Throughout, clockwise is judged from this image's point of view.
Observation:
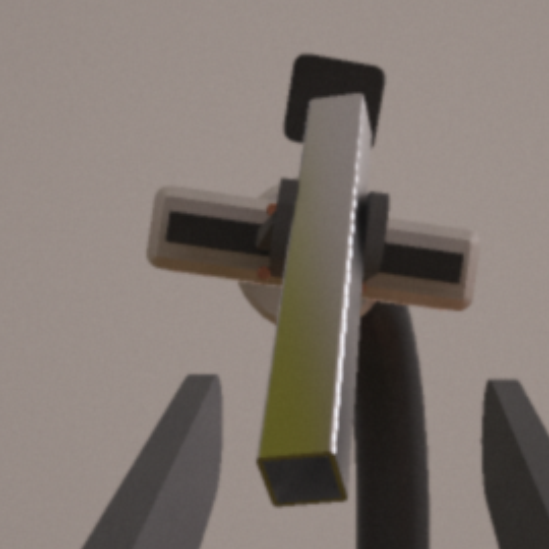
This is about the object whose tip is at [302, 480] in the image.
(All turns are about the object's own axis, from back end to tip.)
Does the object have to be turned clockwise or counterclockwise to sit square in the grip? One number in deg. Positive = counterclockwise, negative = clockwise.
-19

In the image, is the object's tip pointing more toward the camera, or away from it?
Toward
